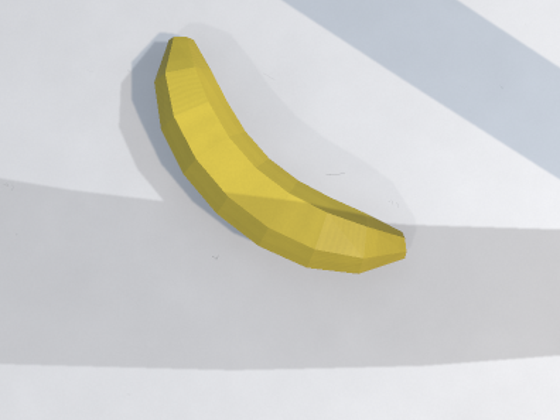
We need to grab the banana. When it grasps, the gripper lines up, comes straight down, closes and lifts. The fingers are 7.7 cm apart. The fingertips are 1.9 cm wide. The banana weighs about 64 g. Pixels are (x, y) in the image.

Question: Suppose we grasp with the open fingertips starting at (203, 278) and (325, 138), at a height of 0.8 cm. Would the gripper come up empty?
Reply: No
